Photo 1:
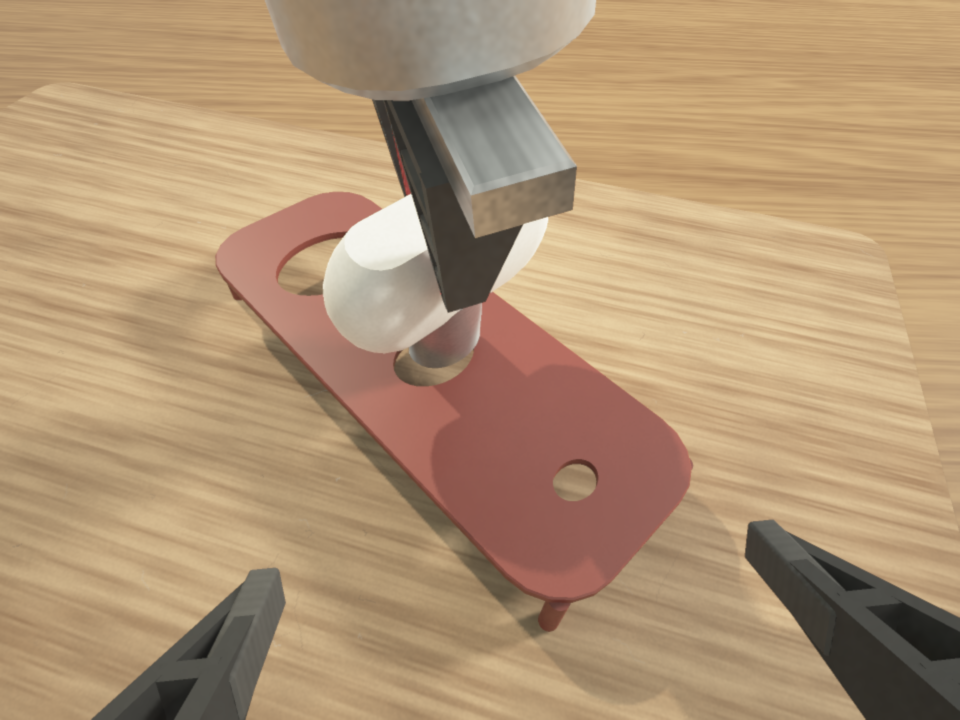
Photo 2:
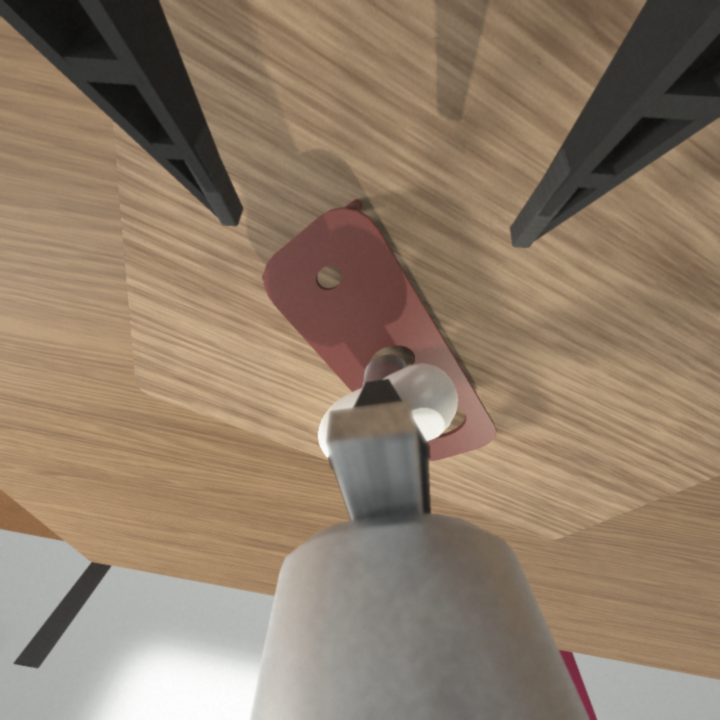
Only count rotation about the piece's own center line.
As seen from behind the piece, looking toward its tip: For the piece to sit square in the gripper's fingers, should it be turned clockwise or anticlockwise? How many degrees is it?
22.9° clockwise
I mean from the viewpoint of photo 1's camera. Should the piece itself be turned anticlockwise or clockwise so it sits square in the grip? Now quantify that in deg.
22.9° clockwise
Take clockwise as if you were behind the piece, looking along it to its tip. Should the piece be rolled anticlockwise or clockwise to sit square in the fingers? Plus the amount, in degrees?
22.9° clockwise
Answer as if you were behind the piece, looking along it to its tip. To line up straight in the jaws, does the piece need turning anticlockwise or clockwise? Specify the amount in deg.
22.9° clockwise
